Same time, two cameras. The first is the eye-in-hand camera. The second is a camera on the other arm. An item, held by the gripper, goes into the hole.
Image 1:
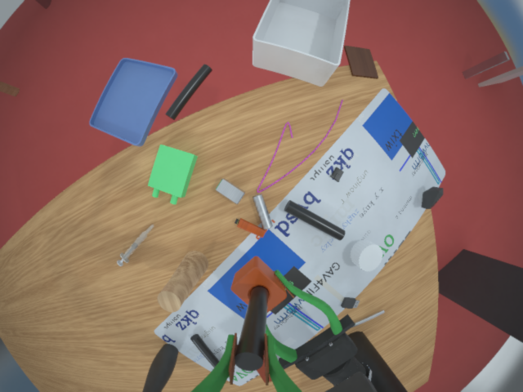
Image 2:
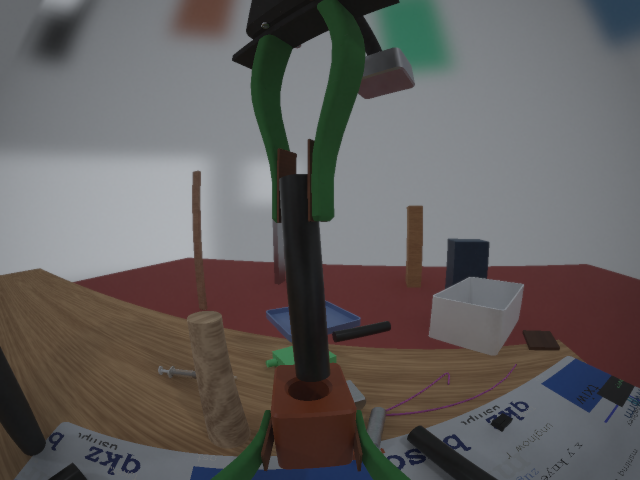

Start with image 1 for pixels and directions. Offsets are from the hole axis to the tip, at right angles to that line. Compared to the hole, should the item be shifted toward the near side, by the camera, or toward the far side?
Toward the far side, 3.7 mm.
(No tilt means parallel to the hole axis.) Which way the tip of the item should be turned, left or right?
It should be turned to the left.
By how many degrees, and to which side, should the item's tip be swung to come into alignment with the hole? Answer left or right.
4 degrees, left
